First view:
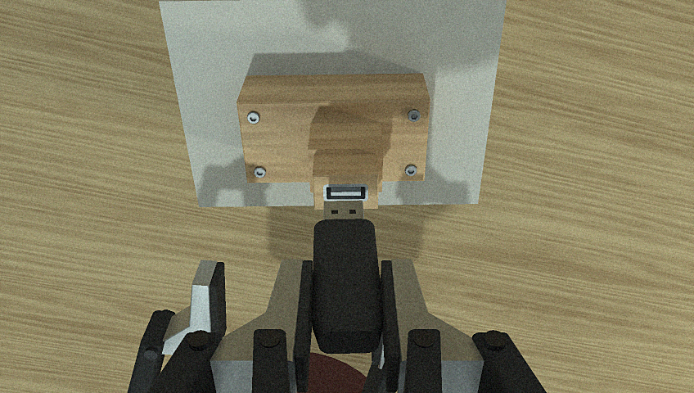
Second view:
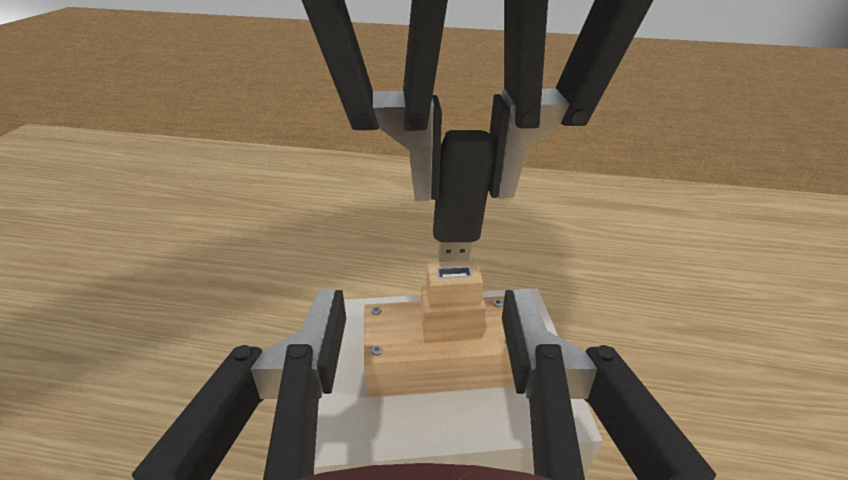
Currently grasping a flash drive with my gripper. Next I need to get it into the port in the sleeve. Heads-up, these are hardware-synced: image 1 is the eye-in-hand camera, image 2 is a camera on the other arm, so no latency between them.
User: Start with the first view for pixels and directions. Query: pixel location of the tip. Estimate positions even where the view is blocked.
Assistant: [343, 206]
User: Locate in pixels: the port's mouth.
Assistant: [345, 192]
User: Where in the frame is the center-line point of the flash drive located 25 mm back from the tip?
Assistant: [345, 262]
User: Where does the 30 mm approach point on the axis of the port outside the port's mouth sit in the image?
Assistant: [345, 254]
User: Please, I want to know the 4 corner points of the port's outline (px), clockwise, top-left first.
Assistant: [326, 186], [365, 186], [365, 199], [326, 199]
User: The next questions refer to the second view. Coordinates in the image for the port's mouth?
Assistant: [454, 272]
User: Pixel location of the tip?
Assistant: [453, 258]
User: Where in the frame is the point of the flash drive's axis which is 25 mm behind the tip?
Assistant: [459, 205]
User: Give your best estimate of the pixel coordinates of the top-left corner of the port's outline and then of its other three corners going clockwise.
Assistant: [438, 269], [468, 267], [470, 275], [439, 277]
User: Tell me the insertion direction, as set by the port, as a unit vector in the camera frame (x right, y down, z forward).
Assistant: [-0.02, 0.79, 0.61]
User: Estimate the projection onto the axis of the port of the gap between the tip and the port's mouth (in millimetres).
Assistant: 7.3 mm
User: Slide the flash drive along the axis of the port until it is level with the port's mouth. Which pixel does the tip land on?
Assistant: [452, 272]
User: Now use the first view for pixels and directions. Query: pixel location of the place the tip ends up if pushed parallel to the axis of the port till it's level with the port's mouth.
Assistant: [343, 192]
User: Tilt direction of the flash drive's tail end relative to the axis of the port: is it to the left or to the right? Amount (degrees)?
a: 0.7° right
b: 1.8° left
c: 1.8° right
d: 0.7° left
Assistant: c
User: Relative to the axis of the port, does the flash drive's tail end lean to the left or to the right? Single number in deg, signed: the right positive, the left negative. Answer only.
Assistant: 1.8
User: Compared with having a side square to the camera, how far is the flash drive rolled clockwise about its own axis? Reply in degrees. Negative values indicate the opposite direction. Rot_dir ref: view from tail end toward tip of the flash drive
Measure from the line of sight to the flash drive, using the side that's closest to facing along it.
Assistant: 1.7
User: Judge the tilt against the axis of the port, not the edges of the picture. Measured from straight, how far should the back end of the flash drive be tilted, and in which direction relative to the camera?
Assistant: 2.5°, toward the camera
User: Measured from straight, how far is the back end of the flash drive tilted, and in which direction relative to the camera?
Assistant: 2.5°, away from the camera
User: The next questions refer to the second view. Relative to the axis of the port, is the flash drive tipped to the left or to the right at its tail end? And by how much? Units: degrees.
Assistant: right, 2.2°
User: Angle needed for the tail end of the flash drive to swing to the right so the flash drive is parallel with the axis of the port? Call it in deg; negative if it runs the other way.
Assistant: -2.2
